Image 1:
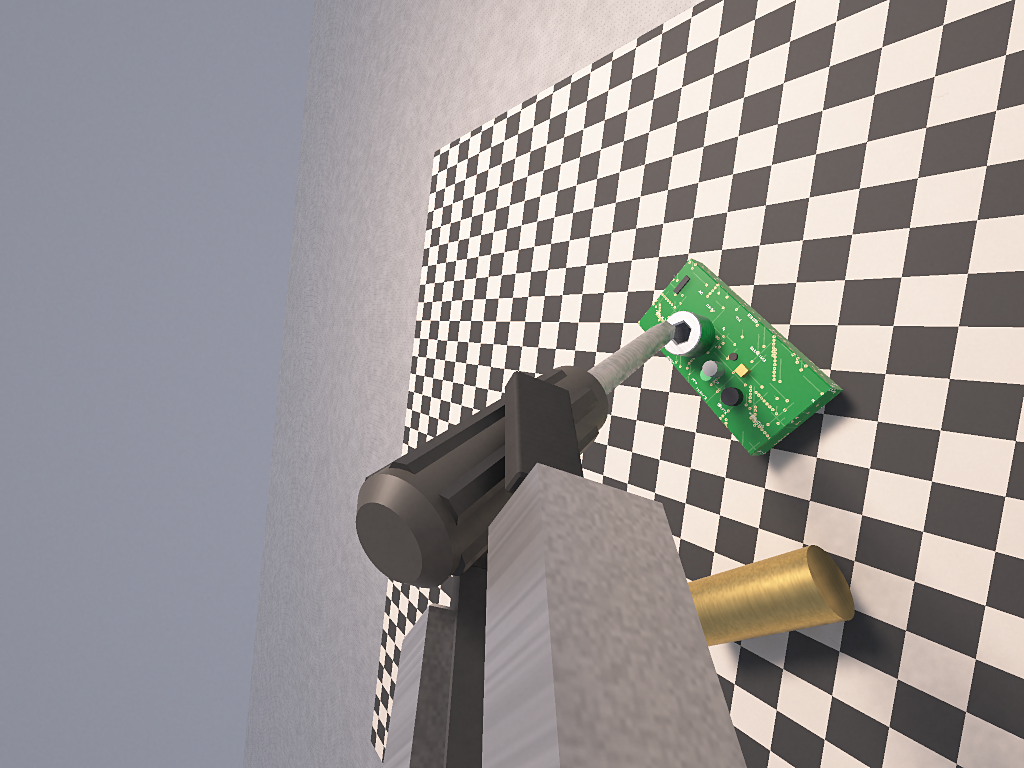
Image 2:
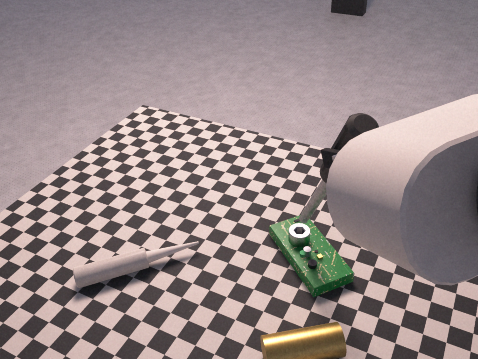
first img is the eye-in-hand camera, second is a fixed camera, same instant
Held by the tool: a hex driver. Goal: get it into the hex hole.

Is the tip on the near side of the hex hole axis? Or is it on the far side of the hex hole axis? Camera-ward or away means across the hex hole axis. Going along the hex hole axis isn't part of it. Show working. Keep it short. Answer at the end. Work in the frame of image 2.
Image 2: tip at (303, 219), hex hole at (299, 230)
Image 1: tip at (665, 331), hex hole at (680, 332)
Let g be the gap along the axis, d the offset away from image 2's camera, and s the offset to the right in image 2
s ≈ 2.9 mm
In image 2 it looks 9.7 mm out along the axis: 0.72 g + 0.69 d = 9.7
In image 1 it looks 0.6 mm across the axis (down is positive): -0.87 d - 0.49 s = 0.6
Solving: g = 15.7 mm, d = -2.3 mm
So: near side
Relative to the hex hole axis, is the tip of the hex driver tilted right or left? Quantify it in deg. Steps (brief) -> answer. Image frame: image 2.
Tip at (303, 219)
50 mm back along its center line: (318, 195)
If it were straight, that would be at (306, 172)
The difference has a component of 13.6 px right
At about 1.3 px/mm, that's 13.6 / 1.3 = 10.5 mm
Its tail end leans asin(10.5 / 50) = 12° that way, so its tip points left
So: 12 degrees left
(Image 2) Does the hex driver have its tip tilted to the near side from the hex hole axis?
no
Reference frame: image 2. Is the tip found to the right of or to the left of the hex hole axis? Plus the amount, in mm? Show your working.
Tip at (303, 219), hex hole at (299, 230)
Gap along the axis ≈ 15.8 mm
Pushed straight in, it lands at (302, 232)
Its miss has a component of 3.3 px right
Scale that way ≈ 1.15 px/mm
Offset = 3.3 / 1.15 = 2.9 mm
So: 2.9 mm right
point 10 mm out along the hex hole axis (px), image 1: (666, 329)
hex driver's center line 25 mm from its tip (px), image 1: (646, 345)
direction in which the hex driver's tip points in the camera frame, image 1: [0.52, -0.30, 0.80]
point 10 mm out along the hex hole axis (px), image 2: (299, 222)
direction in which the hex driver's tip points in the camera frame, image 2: [-0.11, 0.44, 0.89]
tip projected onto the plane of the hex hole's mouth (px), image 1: (687, 336)
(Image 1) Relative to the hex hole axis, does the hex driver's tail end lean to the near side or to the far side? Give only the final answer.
near side
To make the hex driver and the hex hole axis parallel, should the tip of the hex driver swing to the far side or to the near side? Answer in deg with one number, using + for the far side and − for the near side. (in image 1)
-23
